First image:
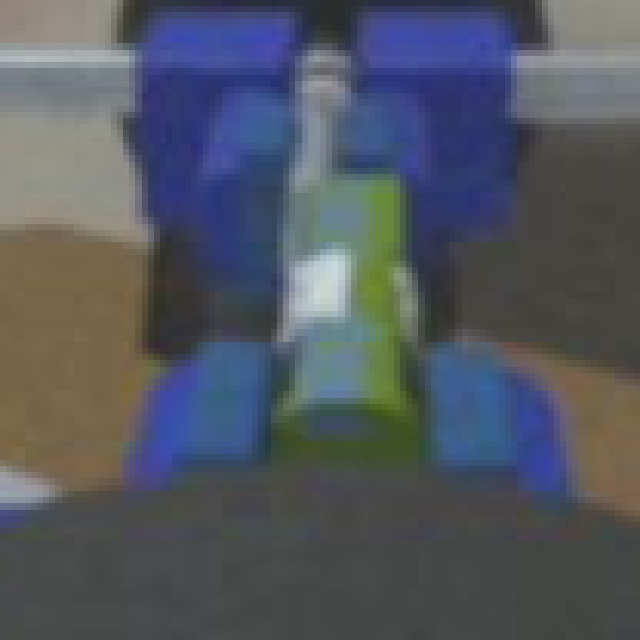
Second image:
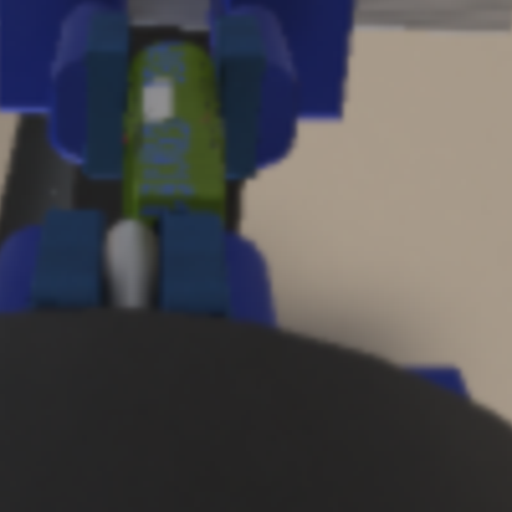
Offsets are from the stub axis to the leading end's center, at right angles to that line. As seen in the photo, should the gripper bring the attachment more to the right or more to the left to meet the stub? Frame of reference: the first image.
It should bring it more to the left.
